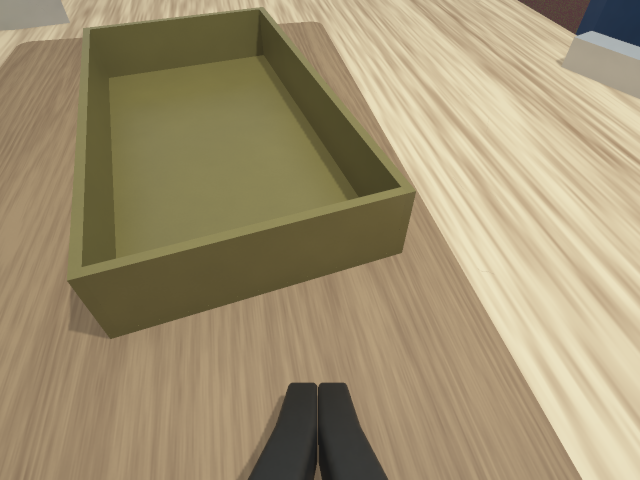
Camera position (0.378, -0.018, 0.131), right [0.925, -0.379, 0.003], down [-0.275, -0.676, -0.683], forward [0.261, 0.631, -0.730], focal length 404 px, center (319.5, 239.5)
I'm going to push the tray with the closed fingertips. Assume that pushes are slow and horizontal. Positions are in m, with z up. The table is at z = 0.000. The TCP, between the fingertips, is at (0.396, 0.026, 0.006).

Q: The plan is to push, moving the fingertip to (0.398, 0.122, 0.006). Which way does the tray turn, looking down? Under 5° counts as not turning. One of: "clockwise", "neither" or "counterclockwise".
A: neither
